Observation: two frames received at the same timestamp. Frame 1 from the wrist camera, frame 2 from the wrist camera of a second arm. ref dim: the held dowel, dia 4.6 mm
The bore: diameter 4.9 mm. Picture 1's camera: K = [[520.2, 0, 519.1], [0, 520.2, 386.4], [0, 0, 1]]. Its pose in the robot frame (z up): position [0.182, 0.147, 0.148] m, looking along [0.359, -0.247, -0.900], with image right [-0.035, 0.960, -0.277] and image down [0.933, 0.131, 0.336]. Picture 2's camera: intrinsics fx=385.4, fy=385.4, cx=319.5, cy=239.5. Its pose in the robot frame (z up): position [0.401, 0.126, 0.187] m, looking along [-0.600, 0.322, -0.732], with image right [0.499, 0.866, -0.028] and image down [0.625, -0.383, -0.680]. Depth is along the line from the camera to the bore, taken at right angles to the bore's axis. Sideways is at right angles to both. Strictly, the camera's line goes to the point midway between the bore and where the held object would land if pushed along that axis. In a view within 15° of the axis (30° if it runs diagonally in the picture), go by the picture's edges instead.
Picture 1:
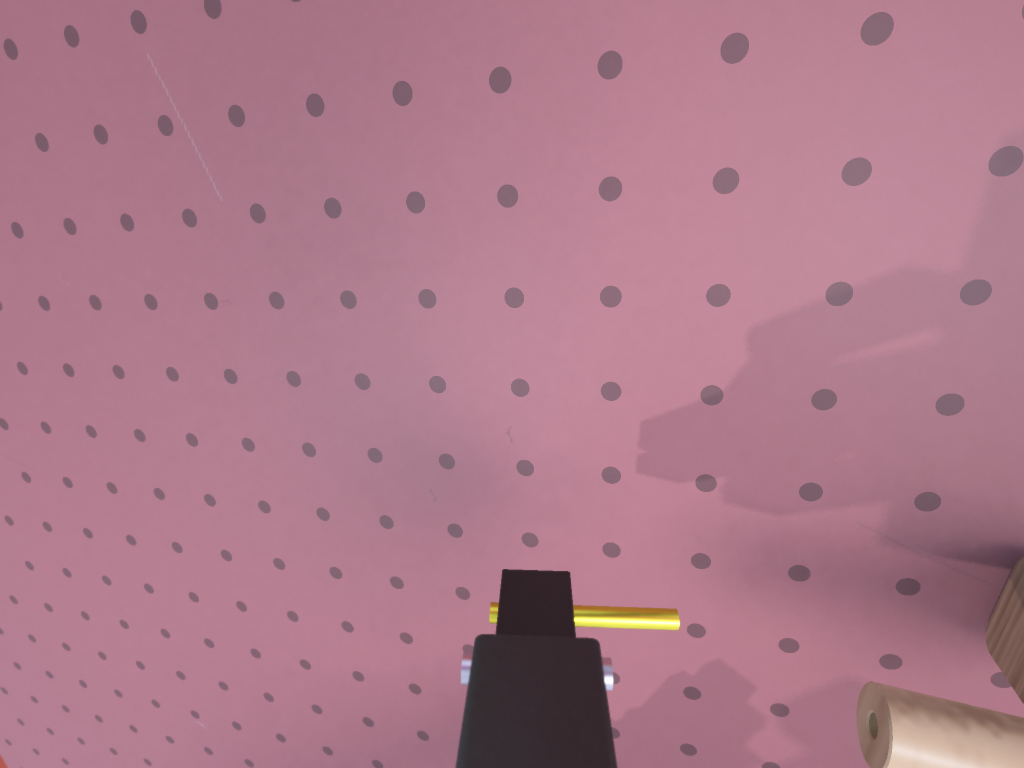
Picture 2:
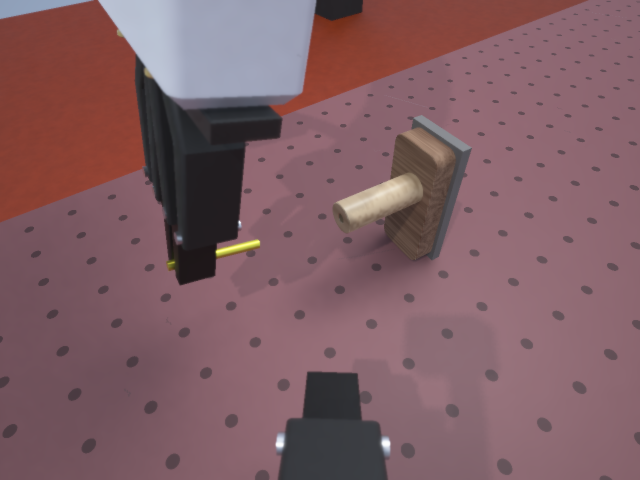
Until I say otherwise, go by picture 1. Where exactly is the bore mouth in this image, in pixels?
[871, 725]

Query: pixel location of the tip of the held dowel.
[676, 619]

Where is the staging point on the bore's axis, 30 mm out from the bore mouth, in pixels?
[720, 686]

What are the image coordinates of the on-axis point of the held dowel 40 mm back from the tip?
[503, 613]

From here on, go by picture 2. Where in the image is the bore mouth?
[340, 218]

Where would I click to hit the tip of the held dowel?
[258, 243]

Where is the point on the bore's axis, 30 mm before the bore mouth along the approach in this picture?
[286, 241]

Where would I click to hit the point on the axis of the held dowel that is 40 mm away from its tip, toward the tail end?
[174, 264]

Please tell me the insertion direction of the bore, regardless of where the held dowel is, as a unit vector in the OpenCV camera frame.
[0.87, -0.38, 0.32]

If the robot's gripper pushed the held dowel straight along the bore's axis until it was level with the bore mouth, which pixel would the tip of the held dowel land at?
[329, 213]

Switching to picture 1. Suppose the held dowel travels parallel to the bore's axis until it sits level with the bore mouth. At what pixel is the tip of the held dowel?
[877, 666]

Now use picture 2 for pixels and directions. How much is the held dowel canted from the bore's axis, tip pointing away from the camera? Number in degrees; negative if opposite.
11

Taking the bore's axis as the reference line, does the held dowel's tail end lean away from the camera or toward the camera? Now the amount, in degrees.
toward, 11°

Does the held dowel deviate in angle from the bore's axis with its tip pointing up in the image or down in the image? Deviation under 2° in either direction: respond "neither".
down

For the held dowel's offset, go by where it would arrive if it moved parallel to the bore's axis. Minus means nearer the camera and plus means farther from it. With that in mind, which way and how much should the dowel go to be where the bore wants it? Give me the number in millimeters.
-11.2 mm

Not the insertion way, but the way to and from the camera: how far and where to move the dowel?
11.2 mm closer to the camera

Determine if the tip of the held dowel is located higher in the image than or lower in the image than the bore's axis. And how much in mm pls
higher, 4.4 mm

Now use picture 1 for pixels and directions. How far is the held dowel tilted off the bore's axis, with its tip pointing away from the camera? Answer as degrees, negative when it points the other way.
9
